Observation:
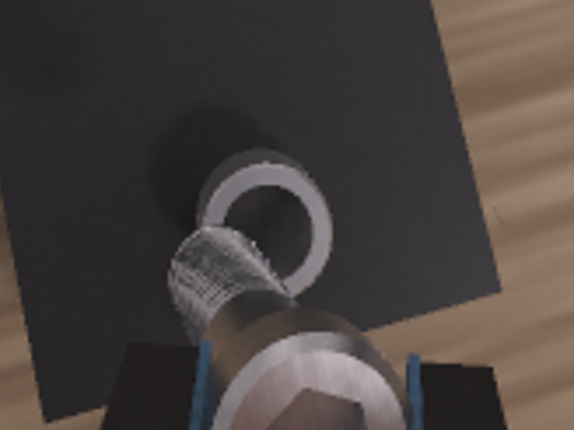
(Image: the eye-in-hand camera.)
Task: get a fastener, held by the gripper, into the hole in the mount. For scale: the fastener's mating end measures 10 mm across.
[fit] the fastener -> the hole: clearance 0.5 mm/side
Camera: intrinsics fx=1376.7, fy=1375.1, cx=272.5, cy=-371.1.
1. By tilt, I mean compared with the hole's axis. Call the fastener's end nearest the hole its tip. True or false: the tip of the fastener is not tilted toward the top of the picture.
False
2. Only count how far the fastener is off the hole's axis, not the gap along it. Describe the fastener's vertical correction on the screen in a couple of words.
Move it down
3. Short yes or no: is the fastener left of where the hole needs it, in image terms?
Yes
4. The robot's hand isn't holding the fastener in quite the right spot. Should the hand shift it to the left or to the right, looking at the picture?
It should shift it to the right.
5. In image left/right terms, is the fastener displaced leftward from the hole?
Yes
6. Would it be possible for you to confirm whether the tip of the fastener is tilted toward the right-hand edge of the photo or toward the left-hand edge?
It is tilted toward the left-hand edge.
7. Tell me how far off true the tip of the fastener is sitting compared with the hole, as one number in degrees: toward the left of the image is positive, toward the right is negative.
6°
